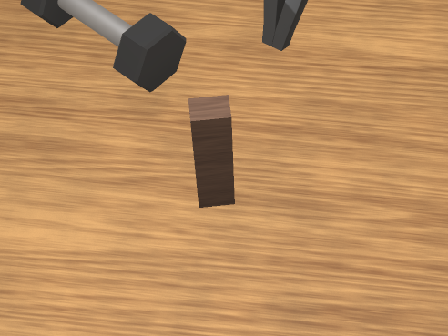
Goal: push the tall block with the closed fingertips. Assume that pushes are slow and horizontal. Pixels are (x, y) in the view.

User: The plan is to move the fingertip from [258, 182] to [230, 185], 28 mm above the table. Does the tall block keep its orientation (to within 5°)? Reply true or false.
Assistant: false
